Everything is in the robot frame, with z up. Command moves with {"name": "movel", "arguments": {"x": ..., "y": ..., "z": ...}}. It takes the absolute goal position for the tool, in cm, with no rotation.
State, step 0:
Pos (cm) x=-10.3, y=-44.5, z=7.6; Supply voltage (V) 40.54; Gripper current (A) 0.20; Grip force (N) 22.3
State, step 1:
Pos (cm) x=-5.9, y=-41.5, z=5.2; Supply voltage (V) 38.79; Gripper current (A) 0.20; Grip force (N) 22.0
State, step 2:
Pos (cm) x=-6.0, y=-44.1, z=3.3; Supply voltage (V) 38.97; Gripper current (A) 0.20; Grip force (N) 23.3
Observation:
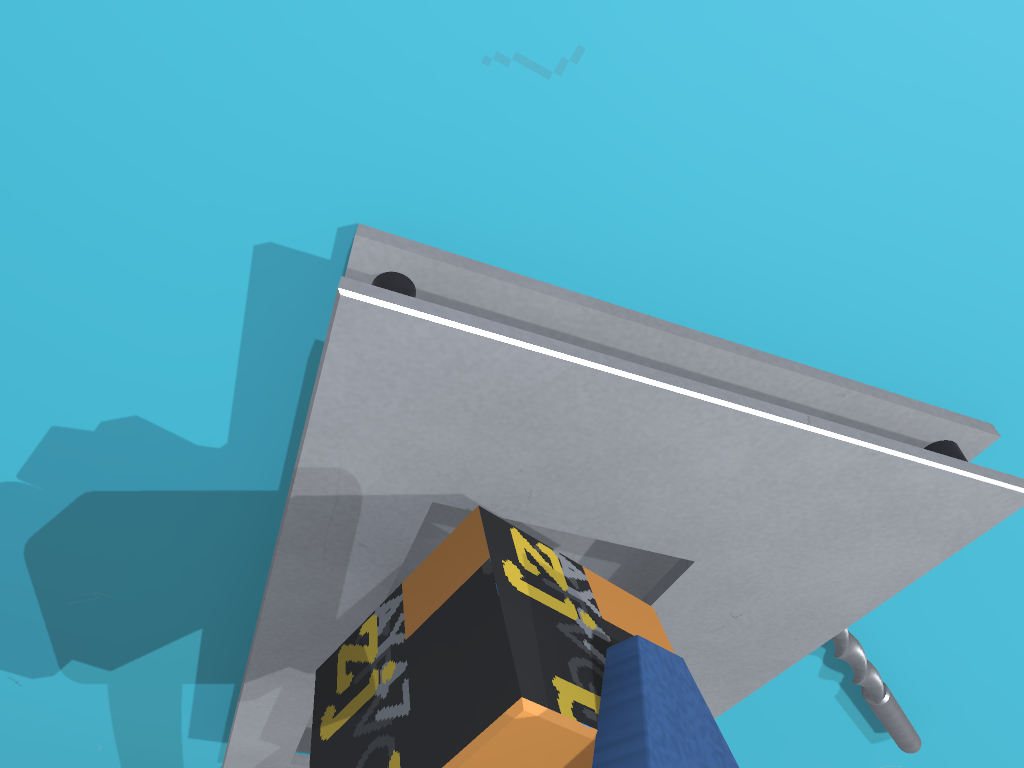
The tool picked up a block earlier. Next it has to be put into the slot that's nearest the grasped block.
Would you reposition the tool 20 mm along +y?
{"name": "movel", "arguments": {"x": -6.0, "y": -42.1, "z": 3.3}}
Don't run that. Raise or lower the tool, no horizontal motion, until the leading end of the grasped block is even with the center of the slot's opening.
{"name": "movel", "arguments": {"x": -6.0, "y": -44.1, "z": 2.6}}
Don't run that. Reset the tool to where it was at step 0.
{"name": "movel", "arguments": {"x": -10.3, "y": -44.5, "z": 7.6}}
